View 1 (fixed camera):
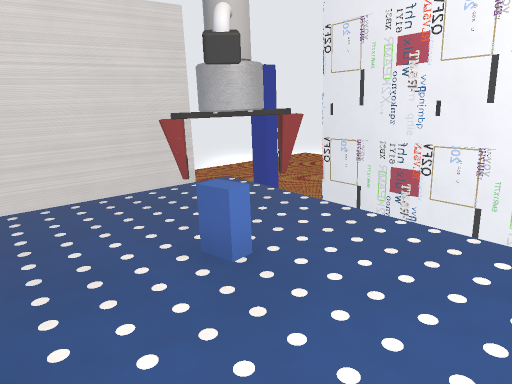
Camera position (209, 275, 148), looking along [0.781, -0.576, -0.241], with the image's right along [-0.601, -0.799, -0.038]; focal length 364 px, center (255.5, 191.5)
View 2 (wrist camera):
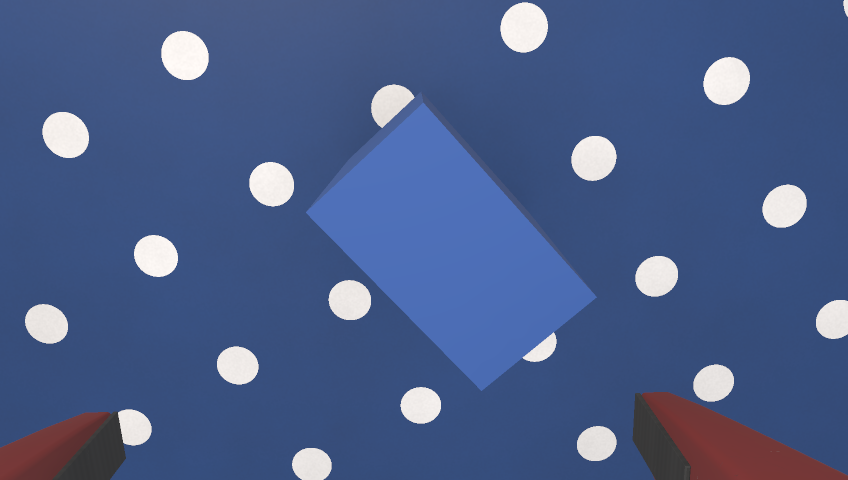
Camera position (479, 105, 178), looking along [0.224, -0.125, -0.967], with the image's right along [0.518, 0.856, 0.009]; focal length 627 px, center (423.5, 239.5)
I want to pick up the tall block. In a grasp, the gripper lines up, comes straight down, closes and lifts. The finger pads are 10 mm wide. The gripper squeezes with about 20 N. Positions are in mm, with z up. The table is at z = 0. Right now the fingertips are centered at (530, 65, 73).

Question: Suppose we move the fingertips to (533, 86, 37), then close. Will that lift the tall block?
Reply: No

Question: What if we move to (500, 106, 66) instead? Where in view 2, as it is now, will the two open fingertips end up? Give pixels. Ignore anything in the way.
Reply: (217, 181) and (751, 162)

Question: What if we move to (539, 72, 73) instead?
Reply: (179, 452) and (686, 434)

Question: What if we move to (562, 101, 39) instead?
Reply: (383, 385) and (777, 370)

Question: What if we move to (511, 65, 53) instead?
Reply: (108, 314) and (562, 298)

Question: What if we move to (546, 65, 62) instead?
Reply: (190, 462) and (649, 446)

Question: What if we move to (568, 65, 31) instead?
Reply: (280, 453) and (643, 440)

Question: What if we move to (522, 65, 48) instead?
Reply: (149, 348) and (582, 332)

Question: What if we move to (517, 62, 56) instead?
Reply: (108, 351) and (565, 334)
